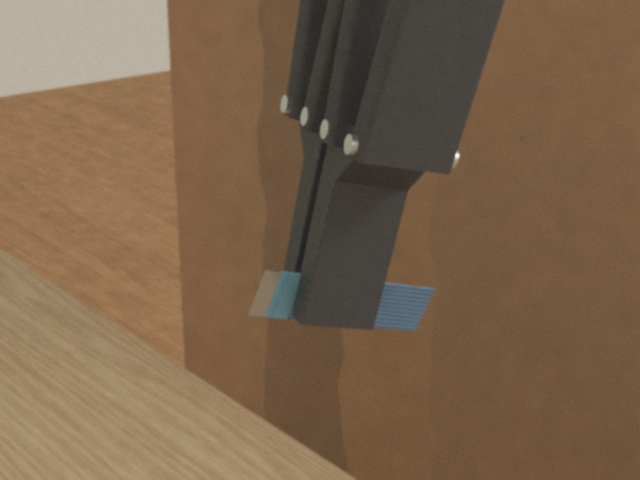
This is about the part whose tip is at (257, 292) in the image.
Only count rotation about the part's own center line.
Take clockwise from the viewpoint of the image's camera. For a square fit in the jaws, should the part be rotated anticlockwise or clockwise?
anticlockwise
